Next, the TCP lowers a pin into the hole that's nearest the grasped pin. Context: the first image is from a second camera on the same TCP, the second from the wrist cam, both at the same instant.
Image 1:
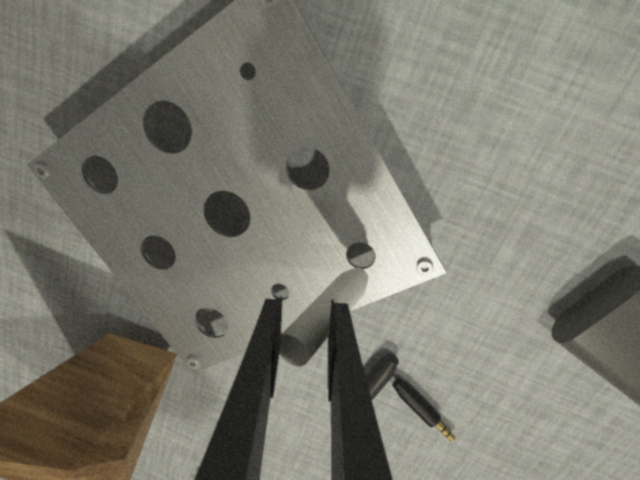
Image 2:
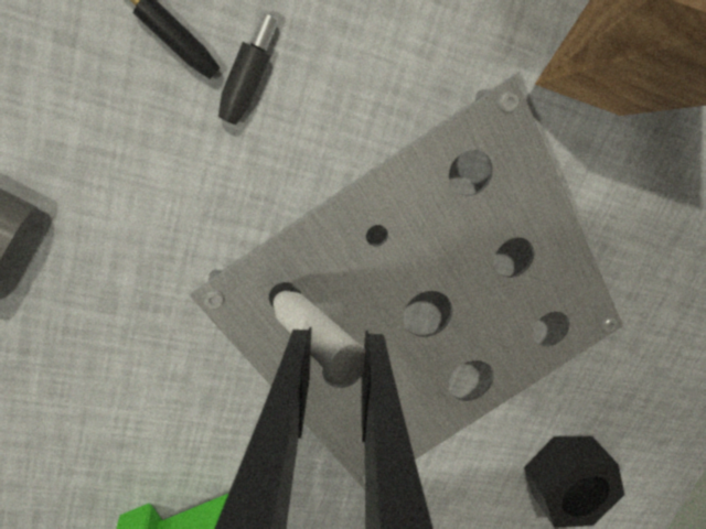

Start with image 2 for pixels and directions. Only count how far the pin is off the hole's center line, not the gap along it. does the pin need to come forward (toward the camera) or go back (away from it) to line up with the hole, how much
back, 3.2 mm
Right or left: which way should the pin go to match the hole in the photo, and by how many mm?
Right, 0.6 mm
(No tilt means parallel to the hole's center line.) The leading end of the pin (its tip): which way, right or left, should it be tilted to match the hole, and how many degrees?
Right, 17.2°
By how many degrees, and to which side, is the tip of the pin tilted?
17.2° to the left
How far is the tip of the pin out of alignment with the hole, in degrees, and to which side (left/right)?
17.2 degrees, left
